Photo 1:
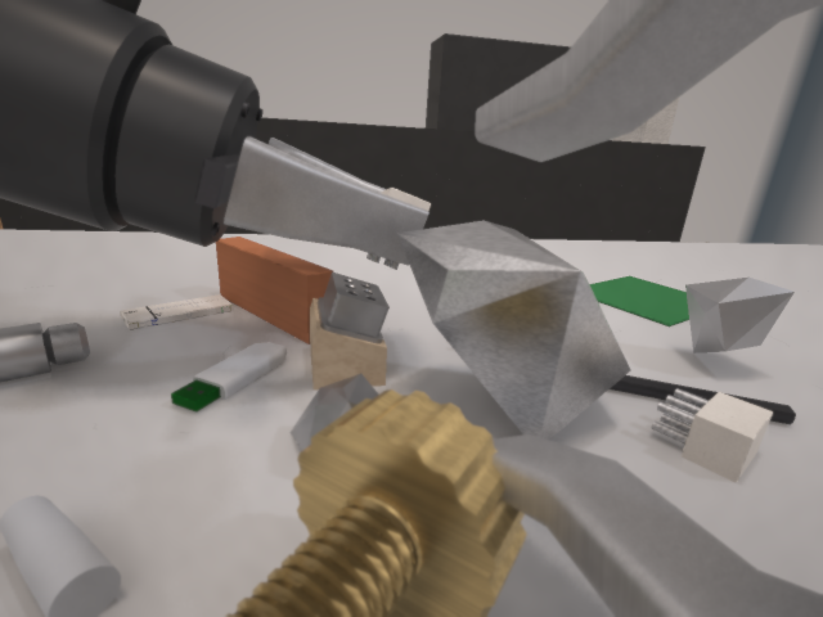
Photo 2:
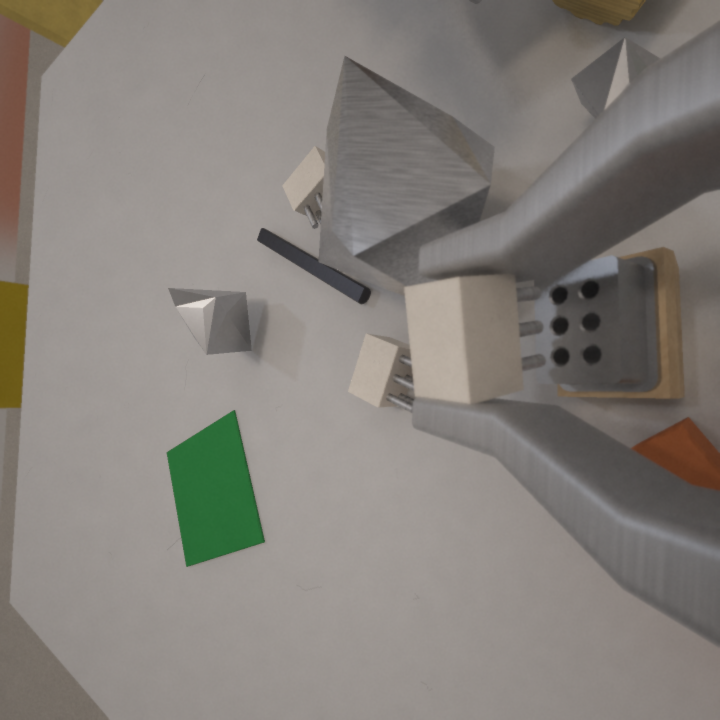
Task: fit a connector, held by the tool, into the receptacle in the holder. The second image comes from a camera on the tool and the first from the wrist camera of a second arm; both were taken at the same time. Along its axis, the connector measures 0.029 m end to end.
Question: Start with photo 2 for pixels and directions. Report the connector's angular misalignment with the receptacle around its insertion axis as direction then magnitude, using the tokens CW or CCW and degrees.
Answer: CW 4
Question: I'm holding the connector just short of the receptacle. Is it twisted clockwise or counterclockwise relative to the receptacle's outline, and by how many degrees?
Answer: Clockwise, 4 degrees.
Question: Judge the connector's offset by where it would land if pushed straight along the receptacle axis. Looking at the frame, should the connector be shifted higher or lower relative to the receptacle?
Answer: Higher
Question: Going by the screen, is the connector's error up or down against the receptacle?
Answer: The error is down on the screen.
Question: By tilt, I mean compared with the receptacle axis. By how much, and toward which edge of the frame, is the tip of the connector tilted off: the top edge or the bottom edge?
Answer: 11° toward the top edge
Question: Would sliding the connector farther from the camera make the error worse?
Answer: Yes
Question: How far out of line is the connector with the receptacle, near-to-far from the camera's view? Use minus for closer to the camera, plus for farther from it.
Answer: +5.0 mm
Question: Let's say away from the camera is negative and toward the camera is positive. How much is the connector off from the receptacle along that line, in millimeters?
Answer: -5.0 mm
